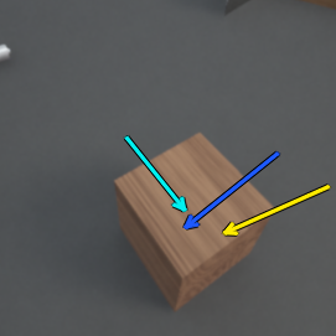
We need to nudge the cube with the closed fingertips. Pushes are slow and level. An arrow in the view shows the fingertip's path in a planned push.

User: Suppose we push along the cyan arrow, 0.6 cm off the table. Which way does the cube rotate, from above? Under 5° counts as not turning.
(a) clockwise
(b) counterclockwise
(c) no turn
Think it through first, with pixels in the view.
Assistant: The push goes from (126, 137) to (184, 209).
In the view, it goes mostly down.
The center of mass is at (187, 219). Projected to the push's height, it's at (184, 234).
The push's line passes right of the center of mass.
Pushing down, right of the center of mass, turns it clockwise.
Answer: a
